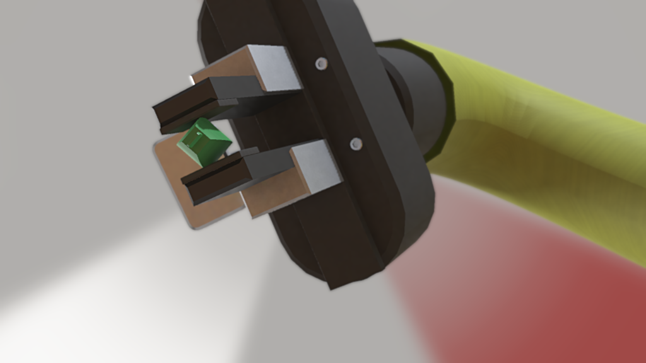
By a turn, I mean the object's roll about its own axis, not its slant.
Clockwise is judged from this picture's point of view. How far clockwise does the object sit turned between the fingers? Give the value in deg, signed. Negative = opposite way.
-26
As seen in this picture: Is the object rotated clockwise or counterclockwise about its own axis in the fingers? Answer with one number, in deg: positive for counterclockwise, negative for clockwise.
26
